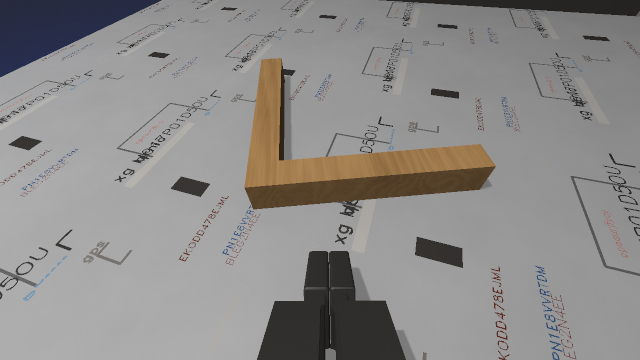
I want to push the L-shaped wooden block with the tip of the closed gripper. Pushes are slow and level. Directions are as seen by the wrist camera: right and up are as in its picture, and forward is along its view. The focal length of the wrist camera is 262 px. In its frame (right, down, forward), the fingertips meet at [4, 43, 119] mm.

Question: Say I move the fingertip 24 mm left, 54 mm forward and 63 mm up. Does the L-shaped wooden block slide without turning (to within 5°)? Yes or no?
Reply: No

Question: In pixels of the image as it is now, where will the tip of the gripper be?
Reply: [289, 150]

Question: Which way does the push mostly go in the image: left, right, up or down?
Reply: up

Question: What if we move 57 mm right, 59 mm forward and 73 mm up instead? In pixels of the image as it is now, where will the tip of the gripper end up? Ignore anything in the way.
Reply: [409, 136]

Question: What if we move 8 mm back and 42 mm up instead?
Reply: [330, 183]
